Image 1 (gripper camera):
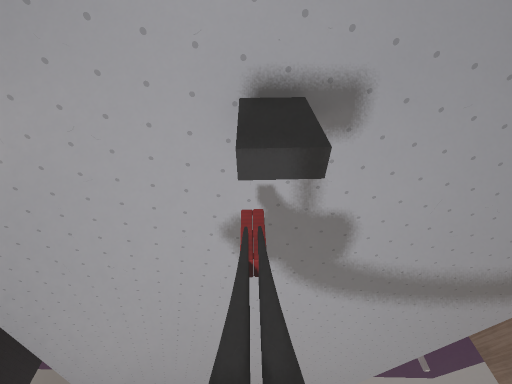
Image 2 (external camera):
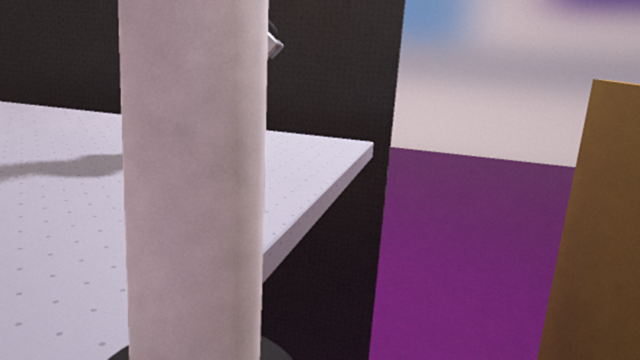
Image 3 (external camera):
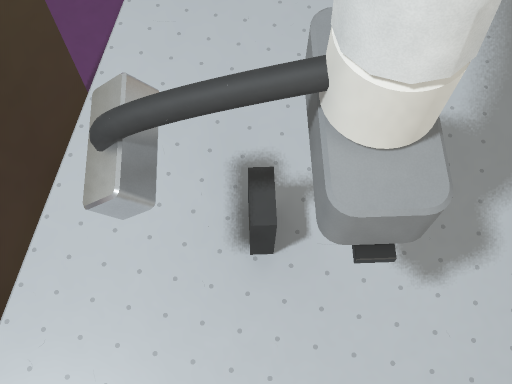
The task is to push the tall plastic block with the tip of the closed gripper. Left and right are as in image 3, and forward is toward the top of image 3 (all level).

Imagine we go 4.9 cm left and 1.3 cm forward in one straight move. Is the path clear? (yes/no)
no
